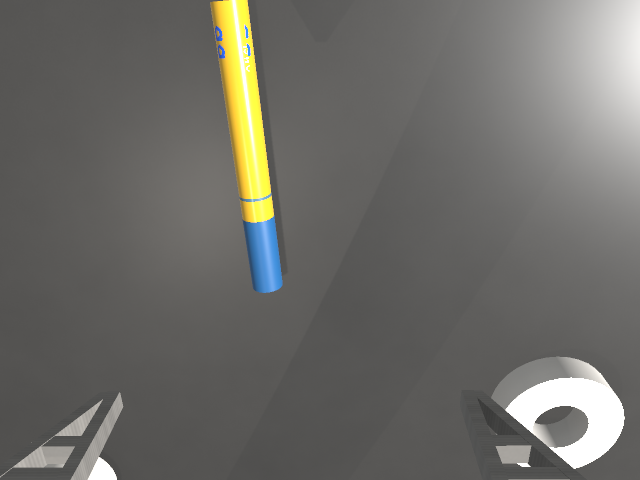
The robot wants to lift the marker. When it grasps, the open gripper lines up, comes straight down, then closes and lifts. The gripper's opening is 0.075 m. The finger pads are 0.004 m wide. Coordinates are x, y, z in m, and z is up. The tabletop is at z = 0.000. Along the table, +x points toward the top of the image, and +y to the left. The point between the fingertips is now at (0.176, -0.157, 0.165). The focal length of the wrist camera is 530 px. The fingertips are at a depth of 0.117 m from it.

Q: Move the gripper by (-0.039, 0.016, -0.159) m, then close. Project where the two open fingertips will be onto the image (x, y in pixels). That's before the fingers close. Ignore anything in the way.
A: (210, 249) and (353, 248)

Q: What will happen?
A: It's held firmly, and lifts cleanly.

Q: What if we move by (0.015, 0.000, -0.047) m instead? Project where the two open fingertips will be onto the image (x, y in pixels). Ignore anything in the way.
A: (171, 247) and (429, 244)
